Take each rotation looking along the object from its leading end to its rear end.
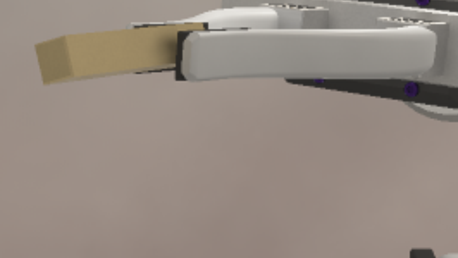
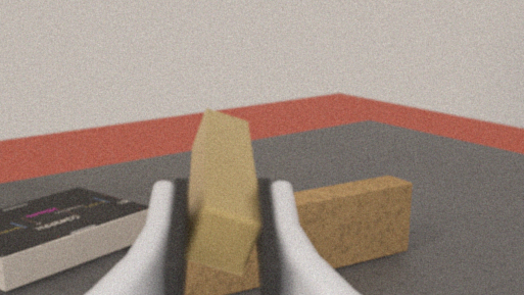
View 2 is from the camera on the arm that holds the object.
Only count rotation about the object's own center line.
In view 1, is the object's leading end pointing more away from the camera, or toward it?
toward
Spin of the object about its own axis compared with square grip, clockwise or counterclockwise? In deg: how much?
19° counterclockwise
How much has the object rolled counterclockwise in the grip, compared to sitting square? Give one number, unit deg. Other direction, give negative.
19
